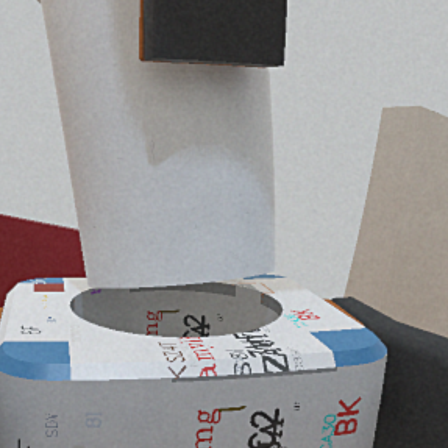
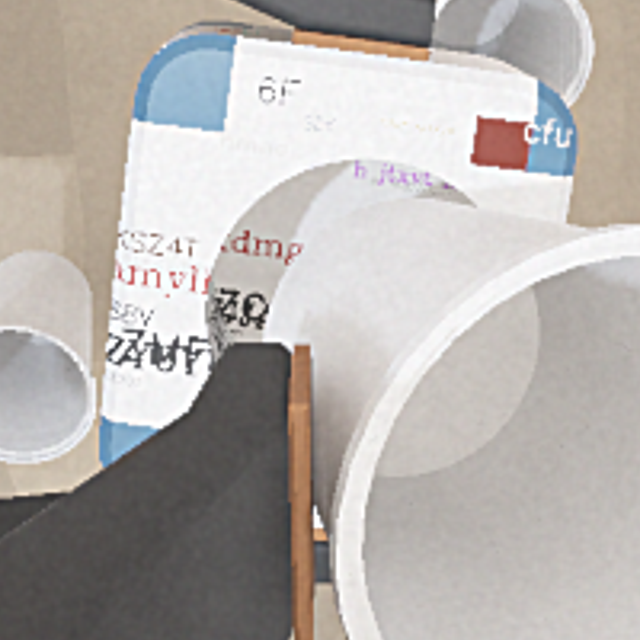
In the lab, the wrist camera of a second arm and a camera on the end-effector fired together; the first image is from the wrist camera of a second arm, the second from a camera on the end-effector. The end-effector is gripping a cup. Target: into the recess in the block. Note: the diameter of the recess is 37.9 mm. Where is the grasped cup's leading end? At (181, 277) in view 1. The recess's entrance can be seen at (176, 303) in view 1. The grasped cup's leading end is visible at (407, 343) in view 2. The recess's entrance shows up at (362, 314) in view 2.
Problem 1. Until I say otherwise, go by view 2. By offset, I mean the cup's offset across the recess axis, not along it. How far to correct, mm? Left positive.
4.1 mm
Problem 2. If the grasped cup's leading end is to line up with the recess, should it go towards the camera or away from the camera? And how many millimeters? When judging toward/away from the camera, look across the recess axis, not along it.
4.0 mm towards
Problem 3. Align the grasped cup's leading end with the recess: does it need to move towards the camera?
yes
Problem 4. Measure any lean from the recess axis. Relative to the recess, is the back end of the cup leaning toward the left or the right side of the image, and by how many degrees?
Toward the right side, 11 degrees
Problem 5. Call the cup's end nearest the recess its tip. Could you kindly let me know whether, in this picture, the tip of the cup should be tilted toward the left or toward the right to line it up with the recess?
The tip should be tilted toward the right.
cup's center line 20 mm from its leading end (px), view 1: (172, 169)
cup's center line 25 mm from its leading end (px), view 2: (479, 402)
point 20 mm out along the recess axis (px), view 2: (376, 366)
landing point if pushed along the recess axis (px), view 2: (404, 334)
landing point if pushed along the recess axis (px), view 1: (181, 295)
